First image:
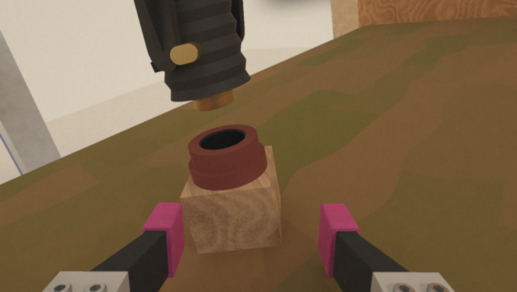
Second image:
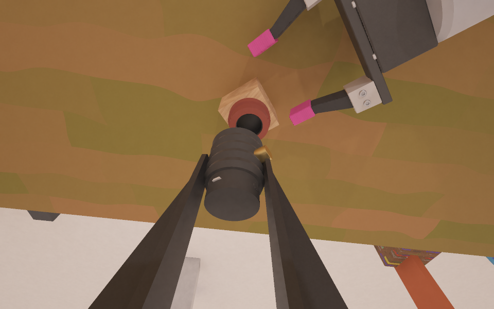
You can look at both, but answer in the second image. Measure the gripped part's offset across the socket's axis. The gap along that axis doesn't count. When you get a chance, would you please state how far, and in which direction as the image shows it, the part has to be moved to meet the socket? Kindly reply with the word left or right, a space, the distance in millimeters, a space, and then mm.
right 8 mm
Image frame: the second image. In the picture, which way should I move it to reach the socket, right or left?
right
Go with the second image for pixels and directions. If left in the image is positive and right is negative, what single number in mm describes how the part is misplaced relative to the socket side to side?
+8 mm
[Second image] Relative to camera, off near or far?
Far
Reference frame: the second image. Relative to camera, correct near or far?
Near
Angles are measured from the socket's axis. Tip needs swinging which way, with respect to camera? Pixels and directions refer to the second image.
Away from the camera.
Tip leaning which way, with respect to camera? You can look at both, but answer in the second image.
Toward the camera.
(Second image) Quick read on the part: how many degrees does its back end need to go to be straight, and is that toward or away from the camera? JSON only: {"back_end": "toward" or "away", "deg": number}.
{"back_end": "toward", "deg": 5}
